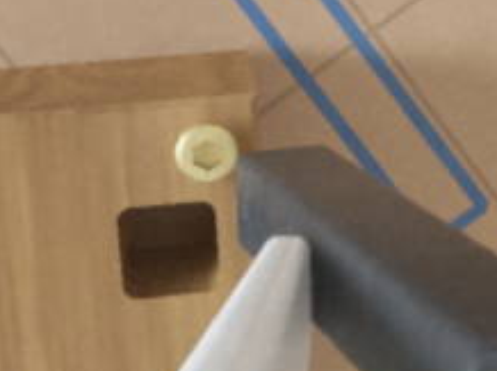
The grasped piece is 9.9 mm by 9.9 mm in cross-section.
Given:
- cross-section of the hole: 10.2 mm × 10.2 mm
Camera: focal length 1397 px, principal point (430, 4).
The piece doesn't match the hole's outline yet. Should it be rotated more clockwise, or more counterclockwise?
It should be rotated more counterclockwise.
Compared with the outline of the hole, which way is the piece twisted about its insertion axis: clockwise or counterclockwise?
It's twisted clockwise.
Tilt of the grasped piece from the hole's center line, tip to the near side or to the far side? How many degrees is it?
5 deg to the far side
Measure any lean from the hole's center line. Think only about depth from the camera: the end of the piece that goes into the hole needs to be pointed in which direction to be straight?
Toward the camera
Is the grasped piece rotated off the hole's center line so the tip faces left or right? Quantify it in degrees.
11 deg left
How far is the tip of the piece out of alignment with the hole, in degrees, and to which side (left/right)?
11 degrees, left
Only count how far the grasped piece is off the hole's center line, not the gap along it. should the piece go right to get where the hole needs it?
no
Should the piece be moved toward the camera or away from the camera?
away from the camera
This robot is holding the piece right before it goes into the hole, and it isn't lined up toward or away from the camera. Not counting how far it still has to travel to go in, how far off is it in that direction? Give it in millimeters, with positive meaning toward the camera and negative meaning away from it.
+7.5 mm
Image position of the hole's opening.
(169, 250)
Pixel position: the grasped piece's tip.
(286, 197)
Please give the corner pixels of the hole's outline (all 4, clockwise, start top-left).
(115, 208), (214, 199), (221, 290), (123, 301)
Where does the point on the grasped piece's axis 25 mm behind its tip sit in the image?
(365, 262)
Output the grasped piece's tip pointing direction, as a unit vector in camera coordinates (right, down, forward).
[-0.36, -0.09, 0.93]
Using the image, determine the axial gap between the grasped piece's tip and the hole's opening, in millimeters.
8.9
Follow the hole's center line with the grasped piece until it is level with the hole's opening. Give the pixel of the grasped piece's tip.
(280, 170)
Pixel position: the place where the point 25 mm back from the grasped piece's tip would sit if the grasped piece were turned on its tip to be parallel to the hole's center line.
(307, 296)
